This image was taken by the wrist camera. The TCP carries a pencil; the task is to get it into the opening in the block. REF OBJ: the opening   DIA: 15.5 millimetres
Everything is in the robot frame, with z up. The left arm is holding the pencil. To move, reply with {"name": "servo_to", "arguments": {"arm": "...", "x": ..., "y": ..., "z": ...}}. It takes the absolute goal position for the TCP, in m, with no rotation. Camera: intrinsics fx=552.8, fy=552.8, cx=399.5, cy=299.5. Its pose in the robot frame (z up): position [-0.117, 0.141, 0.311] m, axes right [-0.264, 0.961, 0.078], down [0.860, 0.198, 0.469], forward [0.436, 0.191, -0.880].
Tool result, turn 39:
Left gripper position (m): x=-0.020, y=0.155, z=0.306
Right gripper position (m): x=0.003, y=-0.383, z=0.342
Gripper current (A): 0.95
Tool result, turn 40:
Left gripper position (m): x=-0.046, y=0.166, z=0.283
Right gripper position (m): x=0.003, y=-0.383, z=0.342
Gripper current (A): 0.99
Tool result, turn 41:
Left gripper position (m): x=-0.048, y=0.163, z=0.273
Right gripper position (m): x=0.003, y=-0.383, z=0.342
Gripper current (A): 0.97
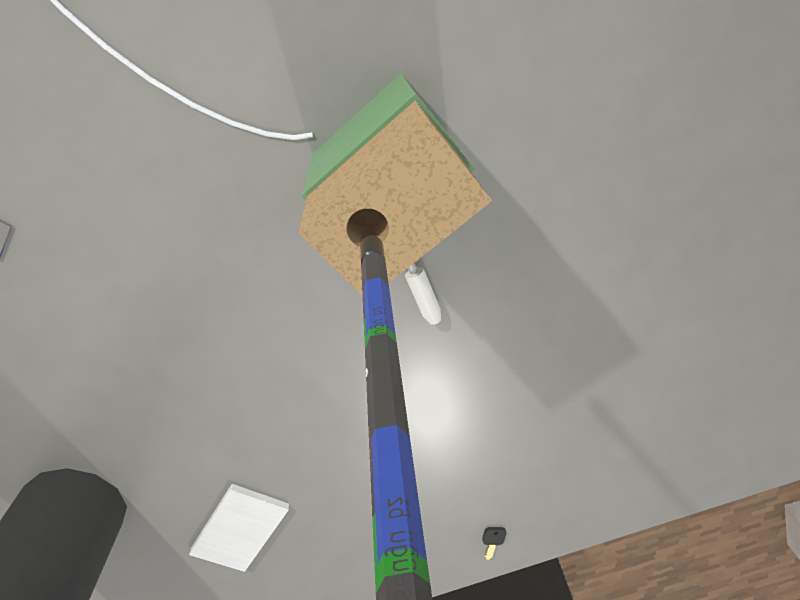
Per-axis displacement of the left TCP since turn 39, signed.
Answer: x=-0.028, y=0.008, z=-0.033
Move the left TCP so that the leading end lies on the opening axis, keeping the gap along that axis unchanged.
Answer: {"name": "servo_to", "arguments": {"arm": "left", "x": -0.046, "y": 0.163, "z": 0.273}}
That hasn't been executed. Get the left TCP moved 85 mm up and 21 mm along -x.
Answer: {"name": "servo_to", "arguments": {"arm": "left", "x": -0.069, "y": 0.163, "z": 0.358}}
